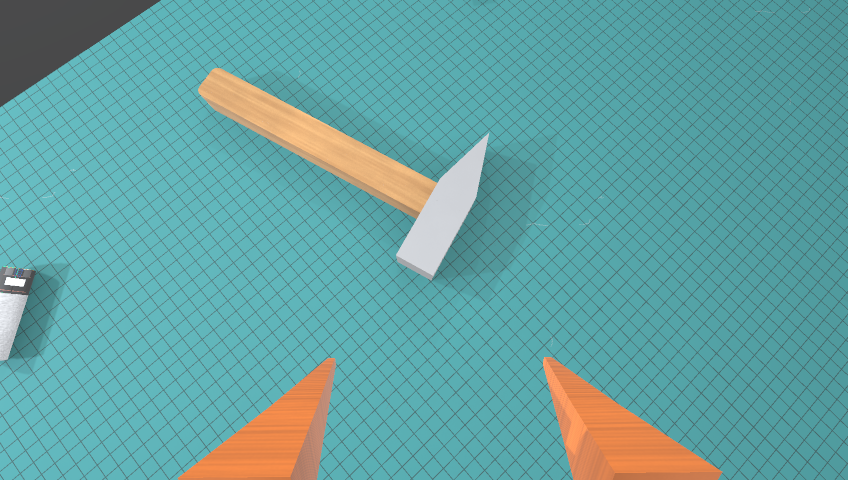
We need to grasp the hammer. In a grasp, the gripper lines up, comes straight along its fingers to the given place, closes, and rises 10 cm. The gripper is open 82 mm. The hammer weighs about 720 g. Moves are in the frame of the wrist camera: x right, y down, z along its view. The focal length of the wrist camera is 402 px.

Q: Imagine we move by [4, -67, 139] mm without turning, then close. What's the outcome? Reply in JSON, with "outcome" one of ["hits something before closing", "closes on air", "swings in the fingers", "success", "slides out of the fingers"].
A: {"outcome": "slides out of the fingers"}

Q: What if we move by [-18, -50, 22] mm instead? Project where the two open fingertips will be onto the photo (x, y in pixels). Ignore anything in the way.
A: [306, 233] and [489, 234]

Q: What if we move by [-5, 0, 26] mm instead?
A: [336, 343] and [515, 343]

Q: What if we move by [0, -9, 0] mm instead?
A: [334, 338] and [542, 338]

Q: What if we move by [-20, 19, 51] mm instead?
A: [318, 367] and [476, 366]

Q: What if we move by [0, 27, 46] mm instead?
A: [355, 386] and [516, 385]
